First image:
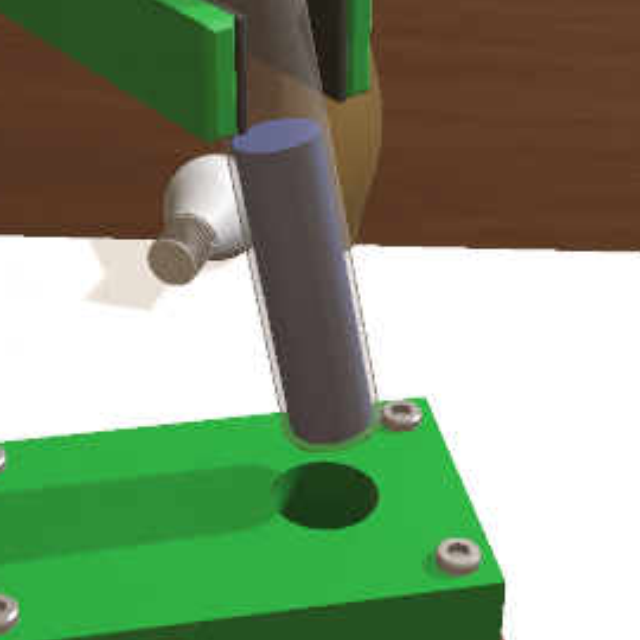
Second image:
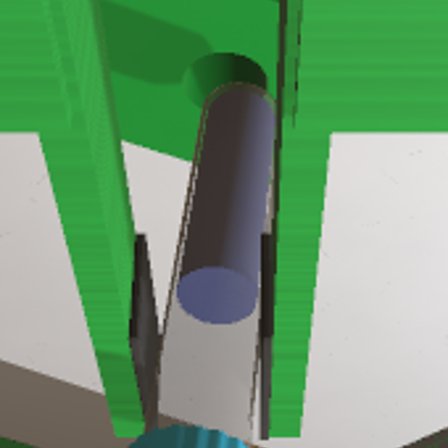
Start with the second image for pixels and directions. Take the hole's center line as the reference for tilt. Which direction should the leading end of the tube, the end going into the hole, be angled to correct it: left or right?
left
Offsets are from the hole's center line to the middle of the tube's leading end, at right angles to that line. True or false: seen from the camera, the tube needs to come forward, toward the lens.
False
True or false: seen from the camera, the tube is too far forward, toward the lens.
True
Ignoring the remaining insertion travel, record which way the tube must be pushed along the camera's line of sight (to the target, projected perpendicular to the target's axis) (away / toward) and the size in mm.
Away, 2 mm
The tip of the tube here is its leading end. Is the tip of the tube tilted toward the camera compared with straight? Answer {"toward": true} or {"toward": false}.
{"toward": false}
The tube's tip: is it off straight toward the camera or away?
Away, by 12°.
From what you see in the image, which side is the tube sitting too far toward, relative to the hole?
The right
